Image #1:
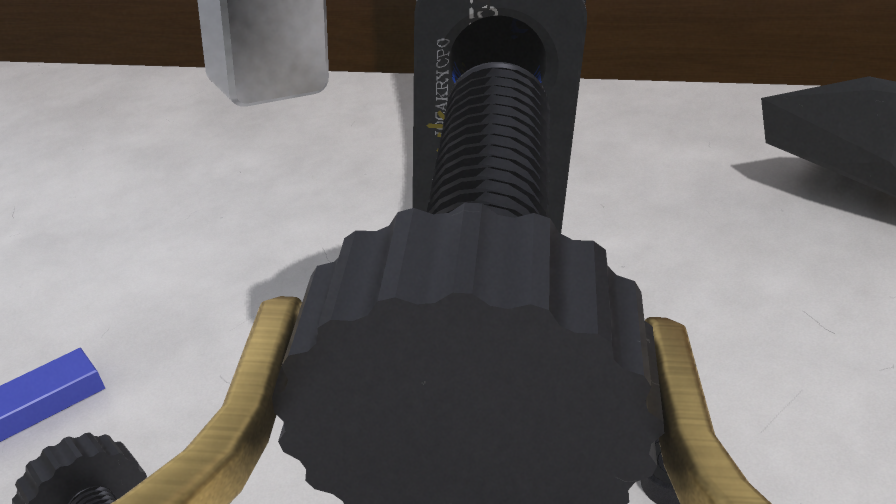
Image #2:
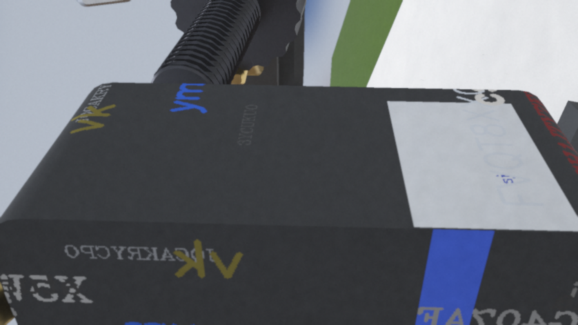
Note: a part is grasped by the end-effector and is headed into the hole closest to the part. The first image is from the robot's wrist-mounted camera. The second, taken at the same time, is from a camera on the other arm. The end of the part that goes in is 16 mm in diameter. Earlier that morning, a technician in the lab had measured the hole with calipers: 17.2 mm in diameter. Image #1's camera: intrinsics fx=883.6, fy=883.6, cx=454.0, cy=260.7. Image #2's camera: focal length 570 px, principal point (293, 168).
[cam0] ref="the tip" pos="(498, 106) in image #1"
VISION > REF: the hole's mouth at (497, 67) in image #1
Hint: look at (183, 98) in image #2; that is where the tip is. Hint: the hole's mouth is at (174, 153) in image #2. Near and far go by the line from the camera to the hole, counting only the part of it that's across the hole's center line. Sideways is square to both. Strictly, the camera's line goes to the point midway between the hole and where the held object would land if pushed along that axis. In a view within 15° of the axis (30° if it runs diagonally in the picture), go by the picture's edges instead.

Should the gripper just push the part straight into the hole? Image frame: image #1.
Not yet. Swing the part's back end 3° right and 6° towards the camera, pivoting on its tip. Shift the part 2.6 mm away from the camera. Then slide it straight in.
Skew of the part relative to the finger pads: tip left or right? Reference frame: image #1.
right
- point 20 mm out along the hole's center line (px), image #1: (497, 116)
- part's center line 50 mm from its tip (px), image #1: (474, 338)
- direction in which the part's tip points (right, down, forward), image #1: [0.09, -0.64, 0.76]
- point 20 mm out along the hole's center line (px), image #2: (193, 103)
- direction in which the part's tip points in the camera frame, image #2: [-0.14, 0.60, -0.79]
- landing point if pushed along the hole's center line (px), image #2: (160, 153)
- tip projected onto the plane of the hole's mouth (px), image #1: (498, 53)
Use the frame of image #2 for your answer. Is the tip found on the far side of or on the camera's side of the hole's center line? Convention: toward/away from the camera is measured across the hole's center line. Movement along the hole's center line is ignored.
far side
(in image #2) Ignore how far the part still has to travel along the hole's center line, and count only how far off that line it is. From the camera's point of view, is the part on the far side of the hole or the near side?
The far side
